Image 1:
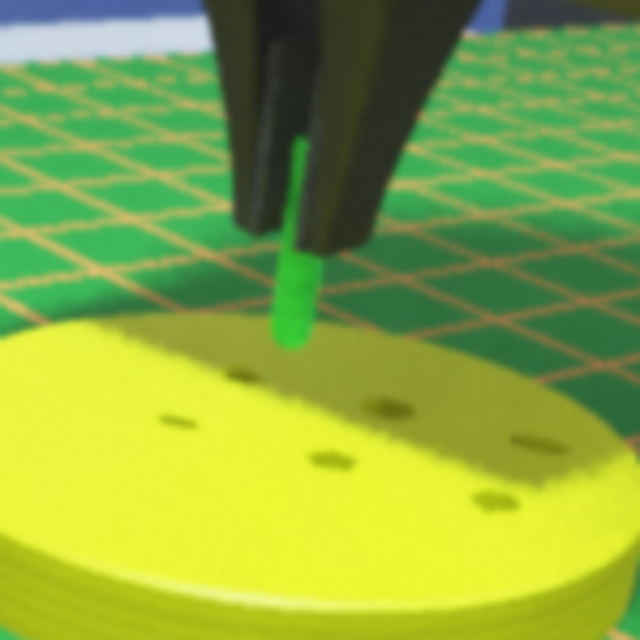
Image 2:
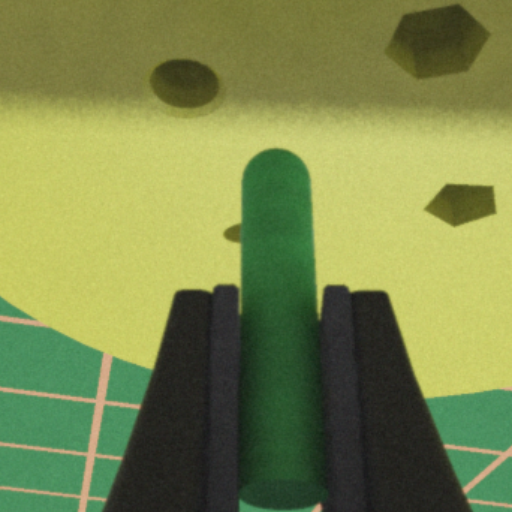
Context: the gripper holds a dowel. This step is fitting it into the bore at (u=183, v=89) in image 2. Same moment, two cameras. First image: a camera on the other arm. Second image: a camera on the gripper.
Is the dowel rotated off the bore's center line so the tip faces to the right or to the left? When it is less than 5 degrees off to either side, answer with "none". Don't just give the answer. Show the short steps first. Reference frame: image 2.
Tip at (275, 156)
30 mm back along its center line: (282, 464)
If it were straight, that would be at (267, 463)
The difference has a component of 15.3 px to the right
At about 13.48 px/mm, that's 15.3 / 13.48 = 1.1 mm
Its back end leans asin(1.1 / 30) = 2° that way, so its tip points to the left
So: none
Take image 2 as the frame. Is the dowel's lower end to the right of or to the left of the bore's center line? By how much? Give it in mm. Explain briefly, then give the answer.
Tip at (275, 156), bore at (183, 89)
Gap along the axis ≈ 7.4 mm
Pushed straight in, it lands at (277, 100)
Its miss has a component of 93.7 px to the right
Scale that way ≈ 10.0 px/mm
Offset = 93.7 / 10.0 = 9.4 mm
So: 9.4 mm right
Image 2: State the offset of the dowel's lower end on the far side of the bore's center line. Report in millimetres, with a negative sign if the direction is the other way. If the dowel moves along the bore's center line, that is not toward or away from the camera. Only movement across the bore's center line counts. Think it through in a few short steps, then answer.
Image 2: tip at (275, 156), bore at (183, 89)
Image 1: tip at (288, 348), bore at (242, 374)
Let g be the gap along the axis, d the offset away from image 2's camera, and s the offset to the right in image 2
s ≈ 9.4 mm
In image 2 it looks 5.2 mm out along the axis: 0.71 g + 0.7 d - 0.05 s = 5.2
In image 1 it looks 4.7 mm out along the axis: 0.94 g - 0.26 d - 0.22 s = 4.7
Solving: g = 7.4 mm, d = 0.6 mm
So: 0.6
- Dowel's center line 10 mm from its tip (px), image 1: (297, 286)
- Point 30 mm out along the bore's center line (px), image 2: (151, 361)
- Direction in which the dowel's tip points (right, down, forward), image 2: [0.01, -0.78, 0.62]
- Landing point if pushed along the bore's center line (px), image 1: (283, 392)
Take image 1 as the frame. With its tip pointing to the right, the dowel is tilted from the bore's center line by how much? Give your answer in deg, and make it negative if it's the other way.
-2
